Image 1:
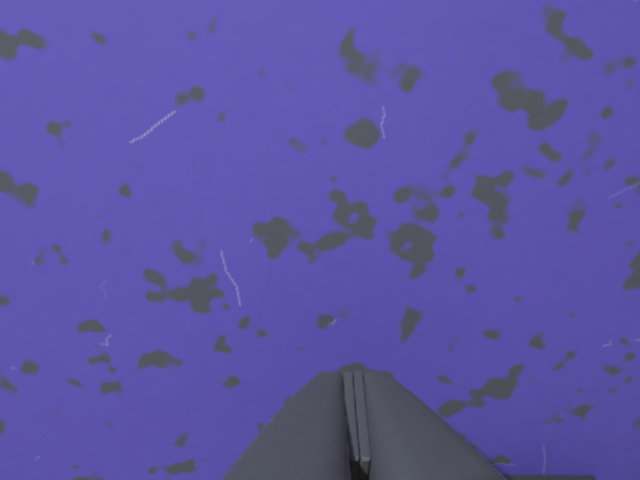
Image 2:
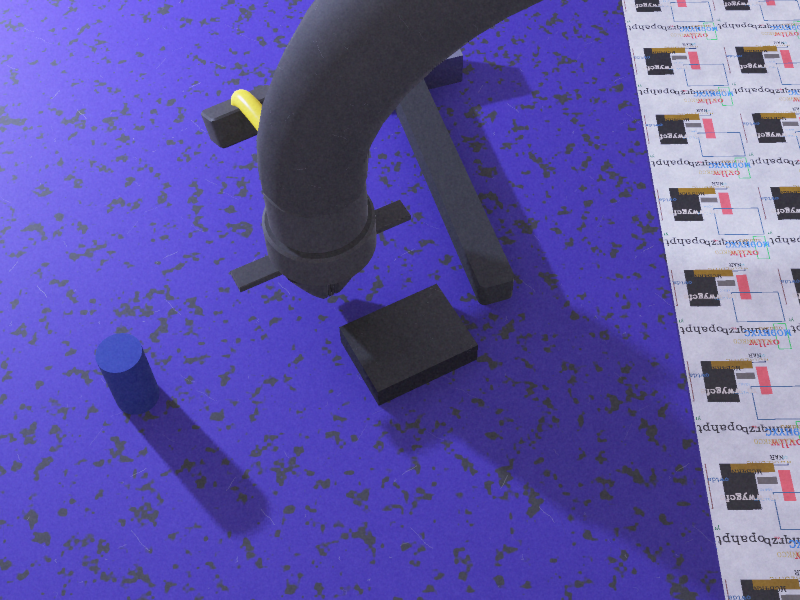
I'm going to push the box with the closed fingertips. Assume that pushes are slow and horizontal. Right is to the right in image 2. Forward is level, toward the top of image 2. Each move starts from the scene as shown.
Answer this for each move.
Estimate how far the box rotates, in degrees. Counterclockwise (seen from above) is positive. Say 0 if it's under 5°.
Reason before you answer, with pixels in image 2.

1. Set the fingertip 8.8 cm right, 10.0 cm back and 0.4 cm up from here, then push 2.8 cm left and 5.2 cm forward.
Center of mass: (408, 343)
Path: (447, 402) to (407, 339)
The line of the push goes through the center of mass.
That leaves almost no lever to turn it.
Answer: 0

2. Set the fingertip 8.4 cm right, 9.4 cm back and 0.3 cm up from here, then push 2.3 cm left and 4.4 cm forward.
Center of mass: (408, 343)
Path: (442, 394) to (409, 342)
The line of the push goes through the center of mass.
That leaves almost no lever to turn it.
Answer: 0
